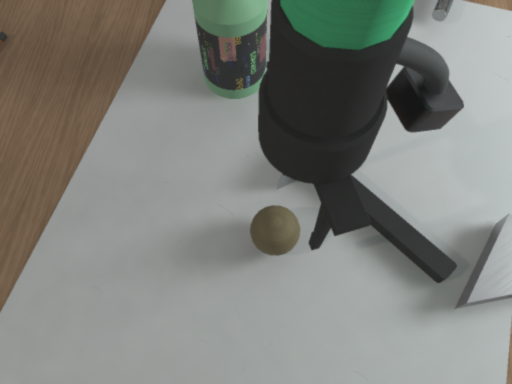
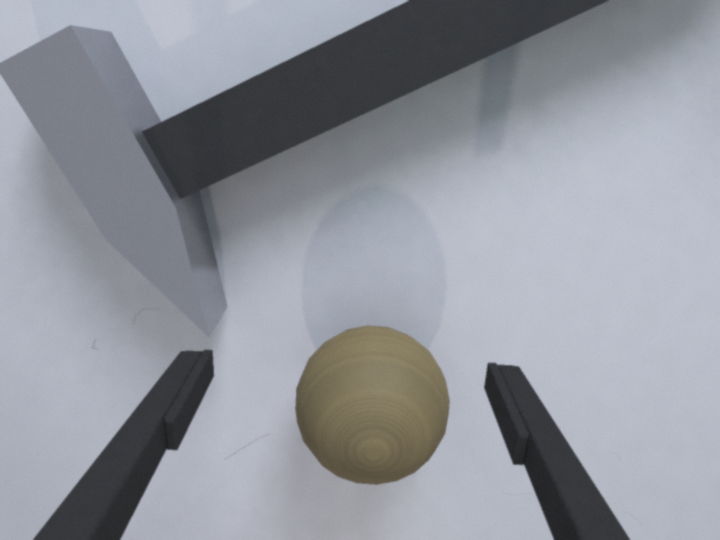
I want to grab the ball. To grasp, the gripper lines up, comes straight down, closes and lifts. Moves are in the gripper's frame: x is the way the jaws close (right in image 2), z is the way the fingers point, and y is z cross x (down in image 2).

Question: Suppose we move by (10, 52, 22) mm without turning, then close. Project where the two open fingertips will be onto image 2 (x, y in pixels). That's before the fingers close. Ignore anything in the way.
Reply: (273, 477) and (480, 485)

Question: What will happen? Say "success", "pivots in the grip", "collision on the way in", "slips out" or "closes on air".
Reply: closes on air

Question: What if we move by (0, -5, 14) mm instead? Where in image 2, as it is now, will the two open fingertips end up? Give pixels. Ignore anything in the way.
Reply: (227, 315) and (476, 326)
